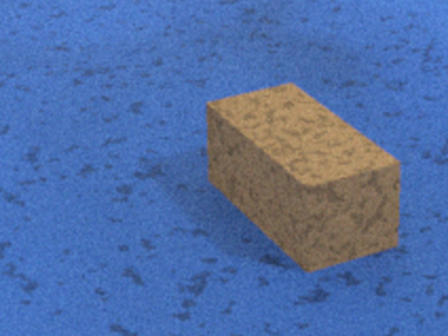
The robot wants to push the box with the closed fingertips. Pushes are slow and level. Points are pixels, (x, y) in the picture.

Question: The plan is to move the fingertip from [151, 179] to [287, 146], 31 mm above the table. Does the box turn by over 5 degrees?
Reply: No.
